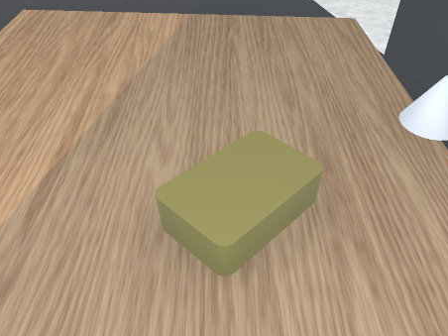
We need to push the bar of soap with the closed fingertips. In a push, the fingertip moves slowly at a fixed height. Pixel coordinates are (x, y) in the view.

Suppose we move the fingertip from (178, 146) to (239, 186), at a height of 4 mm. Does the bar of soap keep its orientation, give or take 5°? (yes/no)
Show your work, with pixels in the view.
In the view, it goes mostly right.
The center of mass is at (243, 195). Projected to the push's height, it's at (242, 205).
The push's line passes above the center of mass.
Pushing right, above the center of mass, turns it clockwise.
Answer: no
